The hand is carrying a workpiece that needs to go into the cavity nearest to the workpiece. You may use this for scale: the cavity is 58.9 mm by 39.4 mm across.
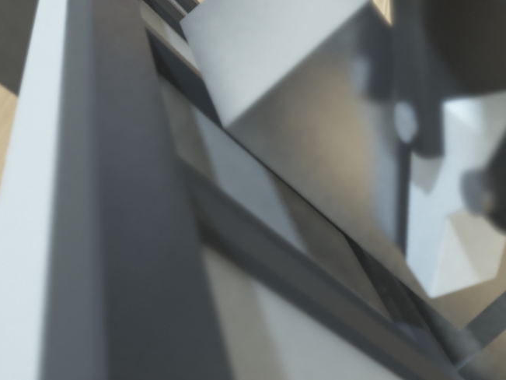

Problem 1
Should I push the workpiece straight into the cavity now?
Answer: Yes. It's lined up and straight, so push it straight in.
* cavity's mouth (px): (301, 201)
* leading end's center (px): (323, 181)
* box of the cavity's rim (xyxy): [154, 38, 438, 354]
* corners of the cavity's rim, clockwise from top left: (154, 38), (356, 223), (438, 354), (188, 156)
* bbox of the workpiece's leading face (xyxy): [179, 22, 459, 331]
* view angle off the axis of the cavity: 80 degrees
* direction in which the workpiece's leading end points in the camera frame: [-0.75, 0.66, 0.01]
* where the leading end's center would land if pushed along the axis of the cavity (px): (301, 201)
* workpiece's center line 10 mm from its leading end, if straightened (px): (369, 142)
